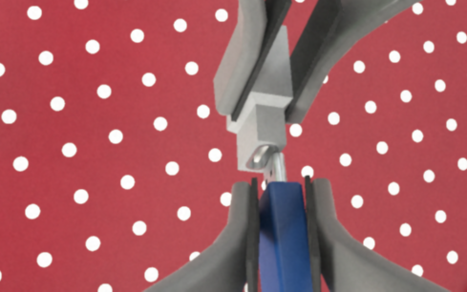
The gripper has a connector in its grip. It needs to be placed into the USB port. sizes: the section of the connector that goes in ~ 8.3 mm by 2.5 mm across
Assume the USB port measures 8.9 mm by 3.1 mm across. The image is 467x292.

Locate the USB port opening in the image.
[261, 157]

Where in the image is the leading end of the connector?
[273, 162]

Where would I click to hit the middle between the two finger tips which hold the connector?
[282, 200]

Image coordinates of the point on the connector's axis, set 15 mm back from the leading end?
[281, 236]

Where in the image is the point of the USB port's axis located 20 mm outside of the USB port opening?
[267, 258]

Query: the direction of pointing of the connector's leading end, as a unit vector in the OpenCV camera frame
[-0.11, -0.78, 0.62]

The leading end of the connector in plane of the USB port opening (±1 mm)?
Yes

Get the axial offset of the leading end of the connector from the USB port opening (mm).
0.2

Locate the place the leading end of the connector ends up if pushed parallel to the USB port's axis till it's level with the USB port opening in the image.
[273, 161]

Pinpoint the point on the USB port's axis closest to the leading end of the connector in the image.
[261, 158]

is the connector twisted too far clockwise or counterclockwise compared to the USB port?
counterclockwise

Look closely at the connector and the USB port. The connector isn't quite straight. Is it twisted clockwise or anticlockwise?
anticlockwise

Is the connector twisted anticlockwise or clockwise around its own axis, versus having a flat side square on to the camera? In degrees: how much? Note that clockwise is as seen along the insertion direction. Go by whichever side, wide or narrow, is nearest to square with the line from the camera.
18° clockwise

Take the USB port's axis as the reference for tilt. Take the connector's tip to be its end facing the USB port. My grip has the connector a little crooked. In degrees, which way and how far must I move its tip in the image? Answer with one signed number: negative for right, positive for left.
-2°

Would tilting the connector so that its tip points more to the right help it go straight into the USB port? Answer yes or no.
yes

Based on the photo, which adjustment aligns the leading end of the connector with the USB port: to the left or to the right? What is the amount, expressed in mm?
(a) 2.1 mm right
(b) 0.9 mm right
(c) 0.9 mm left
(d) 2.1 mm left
d

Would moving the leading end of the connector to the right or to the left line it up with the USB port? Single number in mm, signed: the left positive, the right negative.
+2.1

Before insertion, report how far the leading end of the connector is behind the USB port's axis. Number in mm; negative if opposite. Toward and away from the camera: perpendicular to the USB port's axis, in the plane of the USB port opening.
+1.8

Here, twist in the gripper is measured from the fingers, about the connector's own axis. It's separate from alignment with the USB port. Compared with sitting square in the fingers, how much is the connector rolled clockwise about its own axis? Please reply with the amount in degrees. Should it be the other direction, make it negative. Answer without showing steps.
+17
